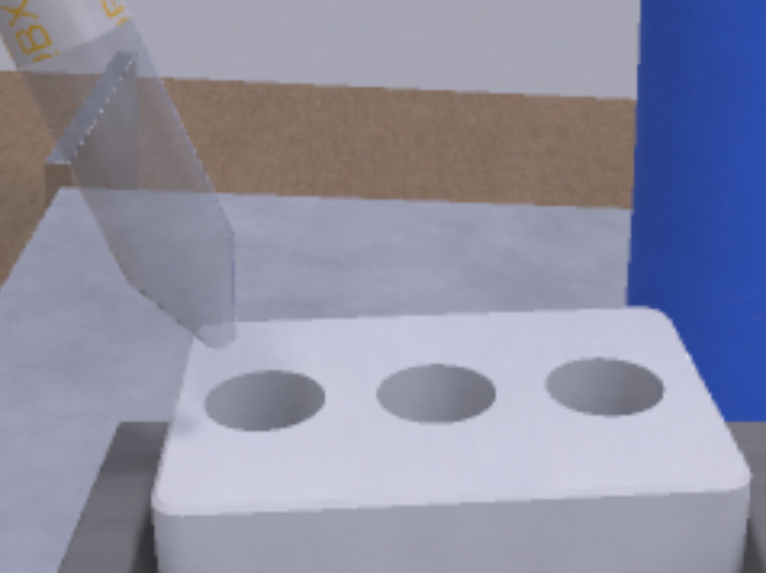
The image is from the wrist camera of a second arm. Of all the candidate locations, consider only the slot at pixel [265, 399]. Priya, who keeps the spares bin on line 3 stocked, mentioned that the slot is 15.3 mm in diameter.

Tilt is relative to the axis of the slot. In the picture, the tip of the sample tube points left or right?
right
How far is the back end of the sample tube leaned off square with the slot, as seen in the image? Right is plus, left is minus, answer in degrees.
-20.5°
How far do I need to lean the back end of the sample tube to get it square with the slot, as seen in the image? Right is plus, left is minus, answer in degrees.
20.5°
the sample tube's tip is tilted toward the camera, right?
yes
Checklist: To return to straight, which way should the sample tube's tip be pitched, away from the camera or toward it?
The tip should be pitched 5.2° away from the camera.
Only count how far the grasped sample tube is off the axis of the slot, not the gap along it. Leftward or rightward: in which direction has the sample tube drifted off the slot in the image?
Leftward
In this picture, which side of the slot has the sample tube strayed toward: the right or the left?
It has strayed toward the left.
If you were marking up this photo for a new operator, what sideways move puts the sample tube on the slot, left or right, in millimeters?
Right, 4.5 mm
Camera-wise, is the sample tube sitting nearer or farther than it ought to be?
nearer
